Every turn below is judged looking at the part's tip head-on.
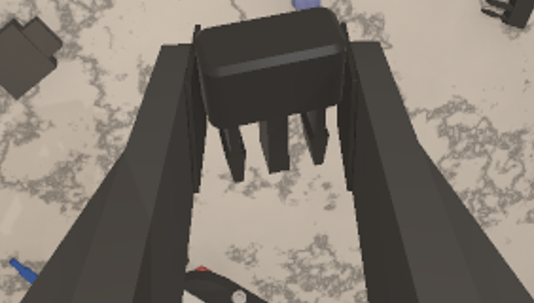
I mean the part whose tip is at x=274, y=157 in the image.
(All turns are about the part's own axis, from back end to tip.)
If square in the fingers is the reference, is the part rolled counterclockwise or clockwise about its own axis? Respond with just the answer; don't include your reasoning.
clockwise
